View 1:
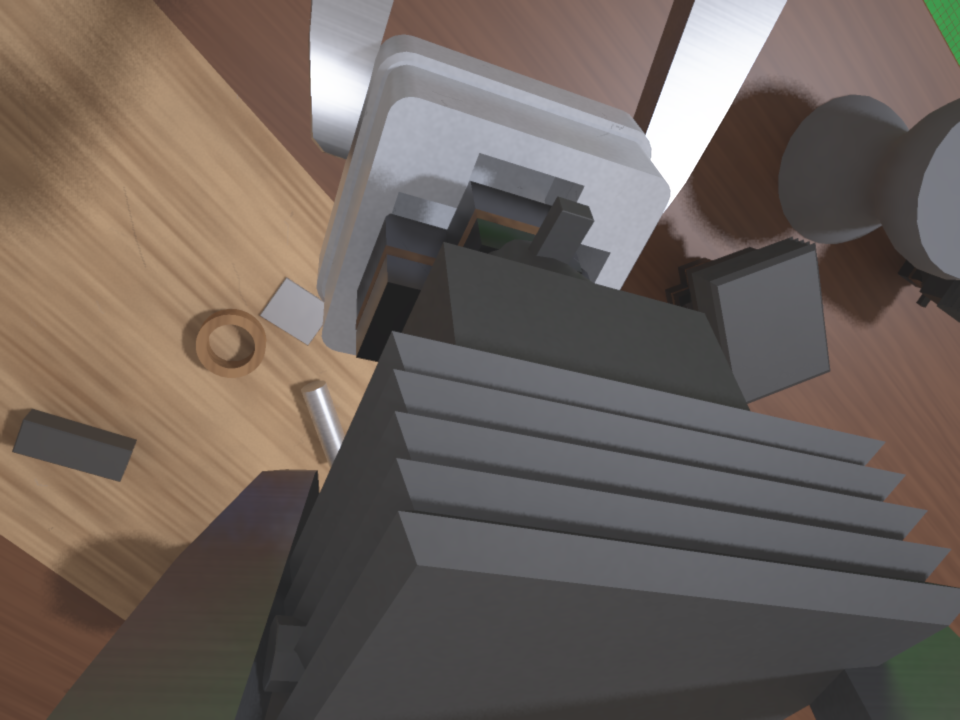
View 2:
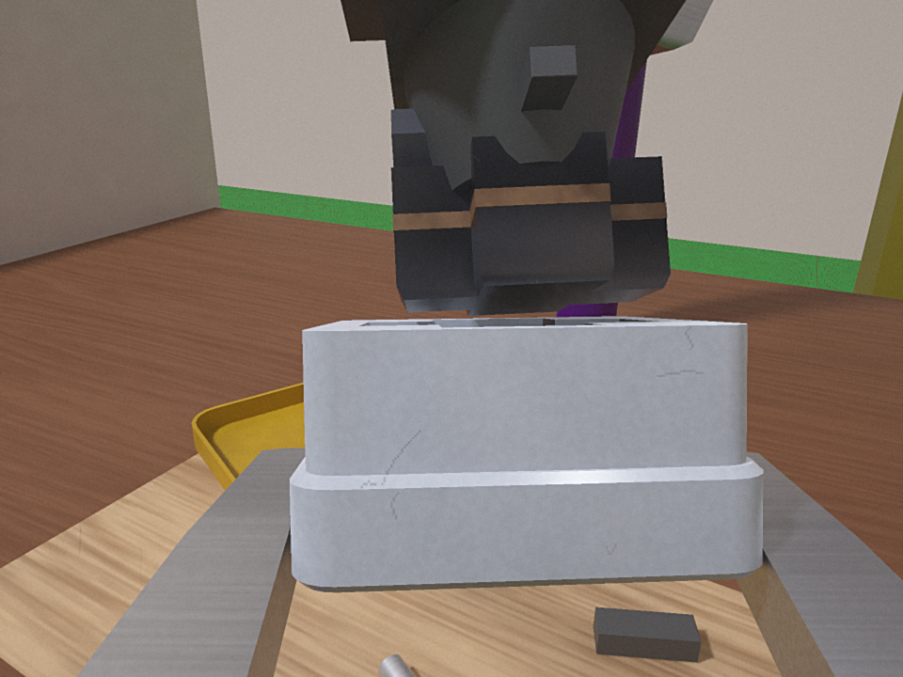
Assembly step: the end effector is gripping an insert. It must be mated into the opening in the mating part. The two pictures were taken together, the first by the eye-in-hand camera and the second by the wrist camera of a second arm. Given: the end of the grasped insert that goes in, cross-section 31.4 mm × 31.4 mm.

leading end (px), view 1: (472, 275)
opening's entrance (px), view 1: (489, 269)
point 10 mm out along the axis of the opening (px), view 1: (499, 306)
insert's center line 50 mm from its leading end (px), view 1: (519, 583)
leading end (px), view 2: (526, 301)
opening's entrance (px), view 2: (502, 321)
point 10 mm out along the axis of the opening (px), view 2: (501, 240)
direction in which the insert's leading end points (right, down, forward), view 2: [0.05, 1.00, -0.07]
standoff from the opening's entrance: 3 mm
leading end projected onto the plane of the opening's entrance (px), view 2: (527, 321)
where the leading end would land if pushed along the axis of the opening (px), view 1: (470, 266)

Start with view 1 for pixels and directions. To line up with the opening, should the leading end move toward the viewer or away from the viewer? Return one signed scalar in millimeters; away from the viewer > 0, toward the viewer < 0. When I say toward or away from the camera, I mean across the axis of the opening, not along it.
1

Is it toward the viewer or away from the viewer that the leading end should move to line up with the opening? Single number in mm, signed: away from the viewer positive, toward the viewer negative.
1

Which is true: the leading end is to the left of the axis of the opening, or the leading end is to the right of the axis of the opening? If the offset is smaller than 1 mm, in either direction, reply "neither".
left

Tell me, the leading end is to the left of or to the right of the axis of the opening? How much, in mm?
left, 3 mm

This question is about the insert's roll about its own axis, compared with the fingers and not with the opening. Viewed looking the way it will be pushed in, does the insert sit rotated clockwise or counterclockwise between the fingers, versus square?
clockwise

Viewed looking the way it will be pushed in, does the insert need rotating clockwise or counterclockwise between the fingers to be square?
counterclockwise

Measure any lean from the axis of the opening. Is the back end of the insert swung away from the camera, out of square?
Yes

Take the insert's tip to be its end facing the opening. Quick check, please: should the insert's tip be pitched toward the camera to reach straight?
No

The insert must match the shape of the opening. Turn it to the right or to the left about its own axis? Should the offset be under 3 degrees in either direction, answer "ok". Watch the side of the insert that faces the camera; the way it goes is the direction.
ok

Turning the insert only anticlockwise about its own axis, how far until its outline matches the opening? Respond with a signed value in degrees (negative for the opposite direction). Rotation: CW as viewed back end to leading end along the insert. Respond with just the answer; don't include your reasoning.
1.3

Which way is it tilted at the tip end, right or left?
right

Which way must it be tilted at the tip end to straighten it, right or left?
left
